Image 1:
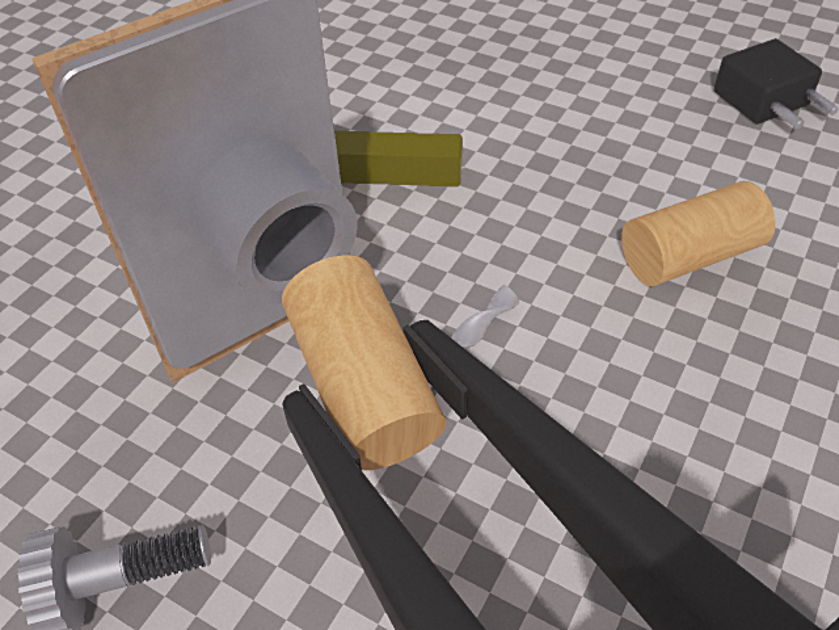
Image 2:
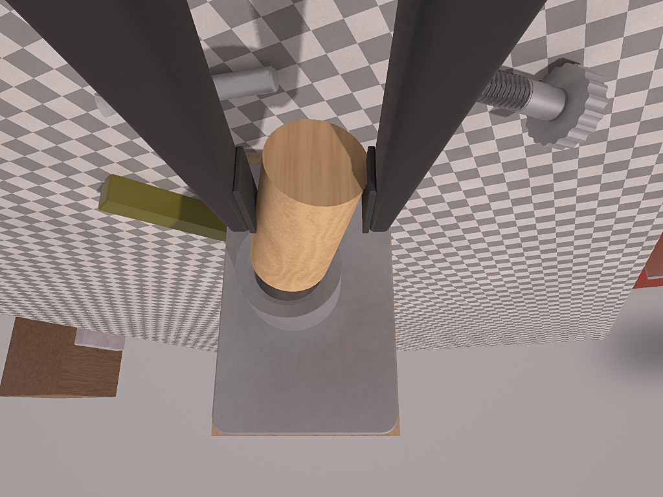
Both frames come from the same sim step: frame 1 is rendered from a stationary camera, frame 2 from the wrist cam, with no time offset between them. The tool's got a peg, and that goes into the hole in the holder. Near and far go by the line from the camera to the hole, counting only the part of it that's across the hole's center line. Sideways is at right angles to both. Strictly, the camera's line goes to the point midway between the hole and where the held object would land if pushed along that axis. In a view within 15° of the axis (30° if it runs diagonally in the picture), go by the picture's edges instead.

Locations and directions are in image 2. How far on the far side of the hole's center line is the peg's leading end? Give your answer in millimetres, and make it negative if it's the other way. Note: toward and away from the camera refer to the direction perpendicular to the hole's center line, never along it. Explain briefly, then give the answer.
Image 2: tip at (290, 254), hole at (288, 264)
Image 1: tip at (327, 287), hole at (299, 248)
Let g be the gap along the axis, d the offset away from image 2's camera, and s the offset to the right in image 2
s ≈ 1.5 mm
In image 2 it looks 2.9 mm out along the axis: 0.31 g + 0.95 d - 0.01 s = 2.9
In image 1 it looks 12.7 mm out along the axis: 0.75 g + 0.66 d - 0.06 s = 12.7
Solving: g = 20.1 mm, d = -3.5 mm
Final answer: -3.5
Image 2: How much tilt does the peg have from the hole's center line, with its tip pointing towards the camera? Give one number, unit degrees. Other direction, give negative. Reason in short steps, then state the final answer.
Tip at (290, 254)
30 mm back along its center line: (305, 203)
If it were straight, that would be at (281, 217)
The difference has a component of 9.7 px farther from the camera
At about 3.46 px/mm, that's 9.7 / 3.46 = 2.8 mm
Its tail end leans asin(2.8 / 30) = 5° that way, so its tip points closer to the camera
Final answer: 5
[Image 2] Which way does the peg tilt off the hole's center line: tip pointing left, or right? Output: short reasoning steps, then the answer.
Tip at (290, 254)
30 mm back along its center line: (305, 203)
If it were straight, that would be at (281, 217)
The difference has a component of 27.4 px right
At about 3.79 px/mm, that's 27.4 / 3.79 = 7.2 mm
Its tail end leans asin(7.2 / 30) = 14° that way, so its tip points left
Final answer: Left
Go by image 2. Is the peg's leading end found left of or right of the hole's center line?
Right
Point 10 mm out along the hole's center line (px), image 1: (317, 268)
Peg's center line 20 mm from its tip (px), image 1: (354, 347)
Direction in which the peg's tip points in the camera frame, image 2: [-0.21, 0.47, 0.86]
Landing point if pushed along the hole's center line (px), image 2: (295, 272)
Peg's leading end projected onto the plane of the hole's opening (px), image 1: (290, 244)
